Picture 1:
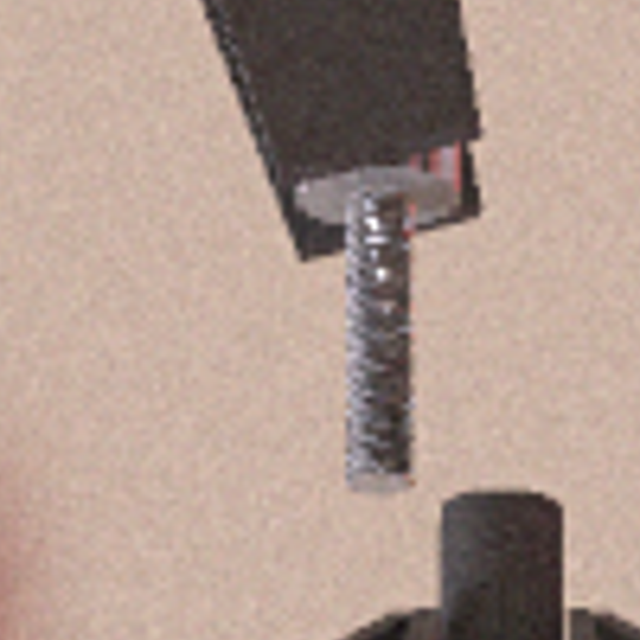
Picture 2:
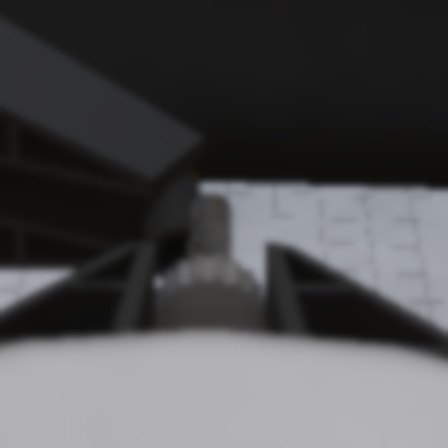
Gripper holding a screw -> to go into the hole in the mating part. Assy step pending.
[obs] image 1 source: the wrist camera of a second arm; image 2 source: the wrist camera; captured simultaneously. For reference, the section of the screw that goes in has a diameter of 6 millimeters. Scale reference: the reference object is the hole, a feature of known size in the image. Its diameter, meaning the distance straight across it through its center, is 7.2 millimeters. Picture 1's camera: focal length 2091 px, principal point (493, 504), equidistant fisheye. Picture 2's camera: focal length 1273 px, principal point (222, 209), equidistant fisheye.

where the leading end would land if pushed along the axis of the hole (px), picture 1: (379, 527)
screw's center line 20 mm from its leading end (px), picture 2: (210, 279)
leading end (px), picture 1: (380, 486)
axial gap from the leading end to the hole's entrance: 4 mm
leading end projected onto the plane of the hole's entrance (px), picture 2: (209, 197)
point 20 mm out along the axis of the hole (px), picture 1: (502, 286)
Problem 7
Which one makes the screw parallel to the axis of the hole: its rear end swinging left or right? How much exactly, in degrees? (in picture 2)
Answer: 5 deg right
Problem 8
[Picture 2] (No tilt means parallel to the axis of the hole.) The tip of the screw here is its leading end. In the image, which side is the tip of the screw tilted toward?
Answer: Right
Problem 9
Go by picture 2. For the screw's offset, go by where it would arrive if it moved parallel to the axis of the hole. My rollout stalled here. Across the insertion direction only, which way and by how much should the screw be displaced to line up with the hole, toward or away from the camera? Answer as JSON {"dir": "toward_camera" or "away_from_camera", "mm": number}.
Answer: {"dir": "away_from_camera", "mm": 9}
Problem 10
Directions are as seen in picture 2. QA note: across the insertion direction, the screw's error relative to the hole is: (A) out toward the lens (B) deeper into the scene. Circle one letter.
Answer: A
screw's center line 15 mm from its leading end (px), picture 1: (379, 316)
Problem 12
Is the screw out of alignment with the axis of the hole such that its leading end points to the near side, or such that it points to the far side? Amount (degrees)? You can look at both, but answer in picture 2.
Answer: 2 deg to the far side
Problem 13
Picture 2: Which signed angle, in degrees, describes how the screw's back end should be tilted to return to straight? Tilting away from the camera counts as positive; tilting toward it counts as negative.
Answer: +2°
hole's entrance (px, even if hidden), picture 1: (501, 510)
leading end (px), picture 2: (211, 209)
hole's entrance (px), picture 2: (179, 256)
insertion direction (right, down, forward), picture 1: [0.00, 0.94, -0.35]
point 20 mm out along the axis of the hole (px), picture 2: (188, 330)
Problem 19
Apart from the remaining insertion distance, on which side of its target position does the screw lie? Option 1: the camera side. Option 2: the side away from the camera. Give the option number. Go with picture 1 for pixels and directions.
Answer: 2
